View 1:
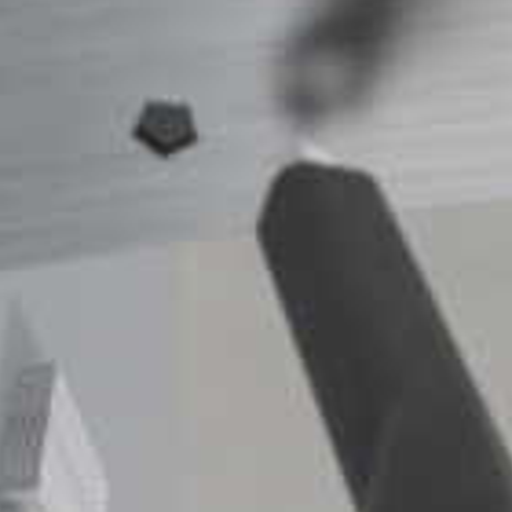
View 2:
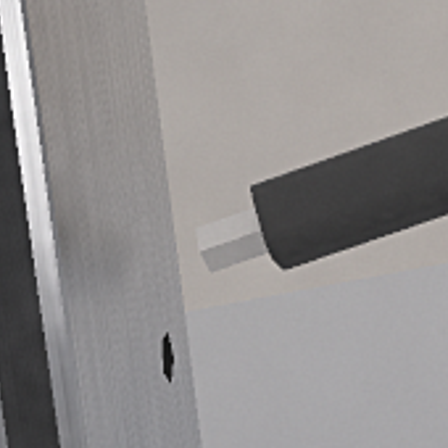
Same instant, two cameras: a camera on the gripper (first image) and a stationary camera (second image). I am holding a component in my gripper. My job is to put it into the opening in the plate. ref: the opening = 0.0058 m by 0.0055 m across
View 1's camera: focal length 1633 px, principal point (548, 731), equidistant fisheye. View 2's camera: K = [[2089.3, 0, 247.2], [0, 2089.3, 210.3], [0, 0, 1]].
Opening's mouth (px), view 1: (165, 128)
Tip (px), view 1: (298, 165)
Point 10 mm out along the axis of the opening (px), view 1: (151, 190)
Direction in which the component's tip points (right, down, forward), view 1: [-0.32, -0.74, 0.60]
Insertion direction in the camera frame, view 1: [-0.07, -0.76, 0.64]
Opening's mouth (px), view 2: (167, 357)
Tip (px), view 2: (204, 250)
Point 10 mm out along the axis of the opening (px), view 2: (258, 351)
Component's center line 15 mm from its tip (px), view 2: (334, 205)
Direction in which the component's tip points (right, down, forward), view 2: [-0.93, 0.32, 0.19]
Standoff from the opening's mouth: 4.9 mm
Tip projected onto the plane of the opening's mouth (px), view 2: (159, 253)
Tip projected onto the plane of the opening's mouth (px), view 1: (301, 136)
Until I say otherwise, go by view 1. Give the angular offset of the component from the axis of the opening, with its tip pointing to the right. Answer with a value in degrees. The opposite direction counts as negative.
-14
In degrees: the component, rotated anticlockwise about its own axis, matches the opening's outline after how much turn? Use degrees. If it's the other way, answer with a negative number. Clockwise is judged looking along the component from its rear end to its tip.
28
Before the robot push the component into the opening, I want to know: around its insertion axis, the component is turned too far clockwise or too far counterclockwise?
Too far clockwise
